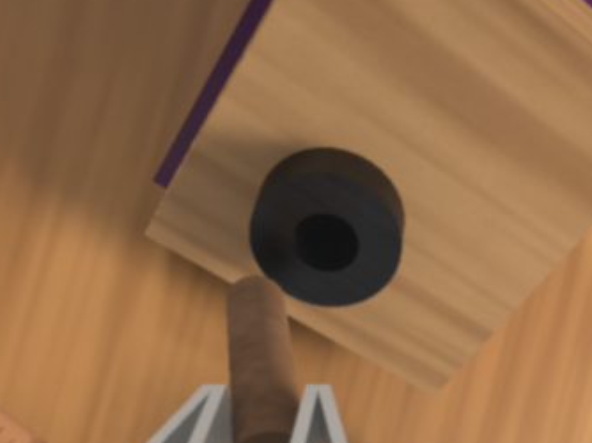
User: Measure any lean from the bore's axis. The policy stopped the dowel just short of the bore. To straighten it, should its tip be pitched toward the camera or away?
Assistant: Its tip should be pitched toward the camera.
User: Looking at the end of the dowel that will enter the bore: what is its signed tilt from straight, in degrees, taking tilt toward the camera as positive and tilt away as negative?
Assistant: -6.4°
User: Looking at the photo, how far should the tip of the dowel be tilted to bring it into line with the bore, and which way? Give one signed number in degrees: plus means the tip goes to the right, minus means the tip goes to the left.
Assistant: 11.1°
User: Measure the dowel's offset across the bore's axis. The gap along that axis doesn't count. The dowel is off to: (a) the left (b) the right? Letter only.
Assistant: a
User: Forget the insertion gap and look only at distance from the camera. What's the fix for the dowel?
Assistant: Move it toward the camera.
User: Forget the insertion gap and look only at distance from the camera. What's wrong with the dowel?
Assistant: Too far from the camera.
